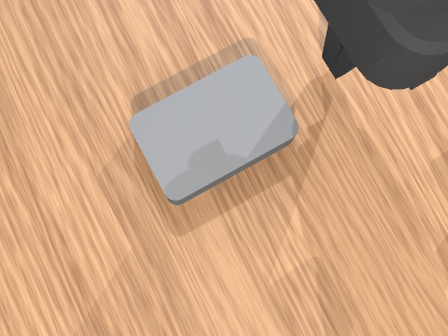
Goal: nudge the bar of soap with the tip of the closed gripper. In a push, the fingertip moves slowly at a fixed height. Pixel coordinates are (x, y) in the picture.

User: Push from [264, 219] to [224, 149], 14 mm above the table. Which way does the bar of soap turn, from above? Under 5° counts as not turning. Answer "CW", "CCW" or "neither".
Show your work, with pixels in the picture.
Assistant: In the picture, it goes mostly up.
The center of mass is at [213, 130].
The push's line passes through the center of mass.
Pushing up, through the center of mass, slides it with almost no turn.
Answer: neither
